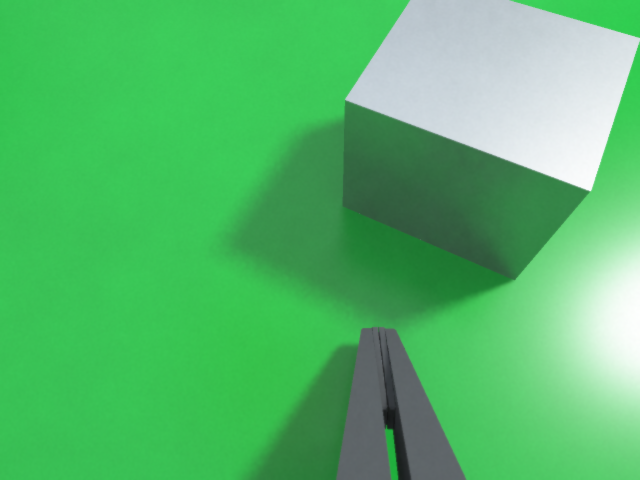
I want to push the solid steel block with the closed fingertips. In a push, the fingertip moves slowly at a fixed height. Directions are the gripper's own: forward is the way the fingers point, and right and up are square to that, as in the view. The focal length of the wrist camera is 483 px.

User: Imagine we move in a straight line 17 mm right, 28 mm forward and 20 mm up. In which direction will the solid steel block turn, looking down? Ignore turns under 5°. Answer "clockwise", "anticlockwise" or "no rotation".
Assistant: no rotation

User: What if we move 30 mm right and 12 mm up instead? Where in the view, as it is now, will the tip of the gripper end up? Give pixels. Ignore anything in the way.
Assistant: (511, 297)
